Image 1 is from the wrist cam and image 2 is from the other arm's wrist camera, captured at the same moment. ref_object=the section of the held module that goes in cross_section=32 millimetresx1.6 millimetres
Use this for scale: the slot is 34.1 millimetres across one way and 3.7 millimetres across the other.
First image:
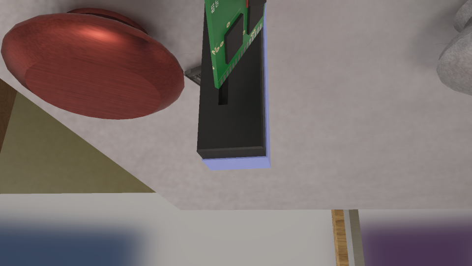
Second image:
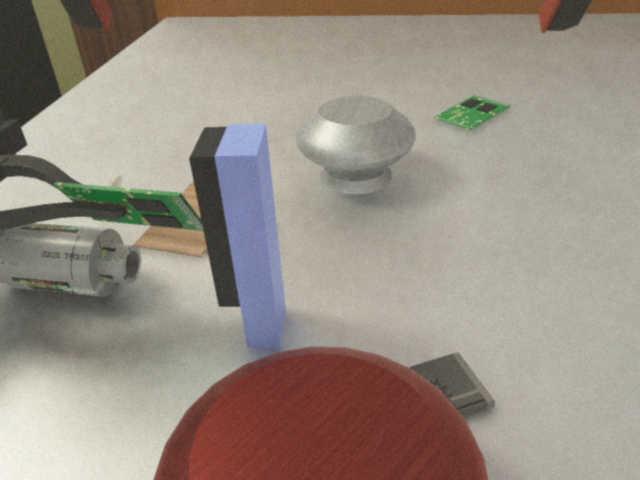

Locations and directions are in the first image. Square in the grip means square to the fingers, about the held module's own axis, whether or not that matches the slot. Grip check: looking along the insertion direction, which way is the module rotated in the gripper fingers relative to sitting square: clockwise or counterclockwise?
Clockwise

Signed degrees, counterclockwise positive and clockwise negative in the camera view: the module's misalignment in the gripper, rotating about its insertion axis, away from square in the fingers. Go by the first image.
-30.7°
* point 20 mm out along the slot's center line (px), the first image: (211, 34)

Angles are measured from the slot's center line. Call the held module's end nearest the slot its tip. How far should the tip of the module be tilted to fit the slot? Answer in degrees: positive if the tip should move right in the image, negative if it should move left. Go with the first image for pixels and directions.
+9.6°

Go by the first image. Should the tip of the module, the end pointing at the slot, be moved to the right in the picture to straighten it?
Yes
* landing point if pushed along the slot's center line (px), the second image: (213, 213)
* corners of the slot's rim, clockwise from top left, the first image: (220, 31), (229, 30), (227, 104), (218, 105)
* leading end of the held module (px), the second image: (195, 213)
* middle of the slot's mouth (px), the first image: (224, 66)

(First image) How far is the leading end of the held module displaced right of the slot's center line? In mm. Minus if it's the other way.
7.0
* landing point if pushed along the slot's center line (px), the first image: (242, 66)
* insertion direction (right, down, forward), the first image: [0.18, 0.37, 0.91]
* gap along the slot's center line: 7.4 mm

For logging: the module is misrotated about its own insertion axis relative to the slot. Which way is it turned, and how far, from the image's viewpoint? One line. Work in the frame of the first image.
clockwise 30.7 degrees

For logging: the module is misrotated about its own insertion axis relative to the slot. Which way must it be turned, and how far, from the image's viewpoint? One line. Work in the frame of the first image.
counterclockwise 30.7 degrees
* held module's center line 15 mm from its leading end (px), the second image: (161, 210)
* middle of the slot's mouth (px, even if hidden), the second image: (209, 225)
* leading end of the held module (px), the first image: (239, 55)
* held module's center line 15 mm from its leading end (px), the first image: (240, 30)

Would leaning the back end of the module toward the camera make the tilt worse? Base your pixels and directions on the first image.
Yes

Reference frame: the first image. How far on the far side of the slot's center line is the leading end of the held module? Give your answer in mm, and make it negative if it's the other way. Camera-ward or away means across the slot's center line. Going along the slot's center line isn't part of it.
-3.2

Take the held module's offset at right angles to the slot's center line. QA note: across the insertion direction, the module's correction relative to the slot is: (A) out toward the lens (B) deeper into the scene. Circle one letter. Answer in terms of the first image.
B
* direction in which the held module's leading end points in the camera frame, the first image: [0.00, 0.37, 0.93]

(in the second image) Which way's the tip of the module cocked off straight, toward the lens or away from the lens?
Toward
